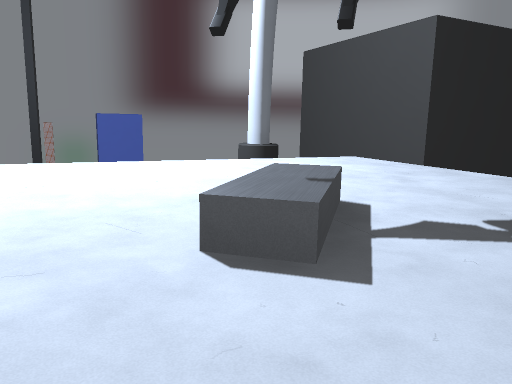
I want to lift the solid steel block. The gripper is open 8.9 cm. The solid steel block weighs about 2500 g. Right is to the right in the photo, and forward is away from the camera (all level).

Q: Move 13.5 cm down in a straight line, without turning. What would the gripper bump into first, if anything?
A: The solid steel block
